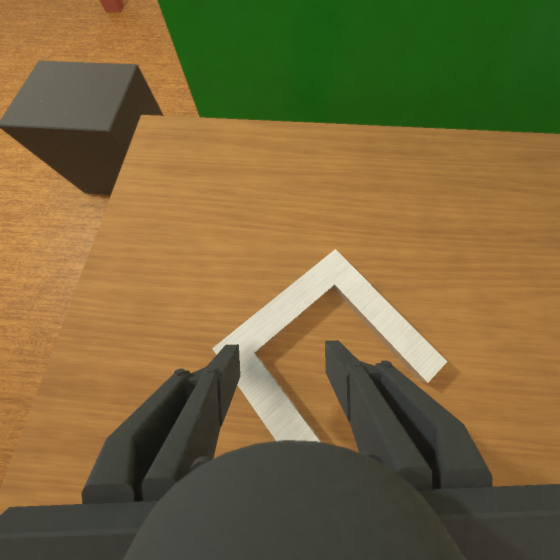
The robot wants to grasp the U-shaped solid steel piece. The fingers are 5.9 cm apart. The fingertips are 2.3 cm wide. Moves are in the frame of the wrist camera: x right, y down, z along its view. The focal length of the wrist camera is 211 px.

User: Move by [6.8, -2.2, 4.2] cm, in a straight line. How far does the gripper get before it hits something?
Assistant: All the way
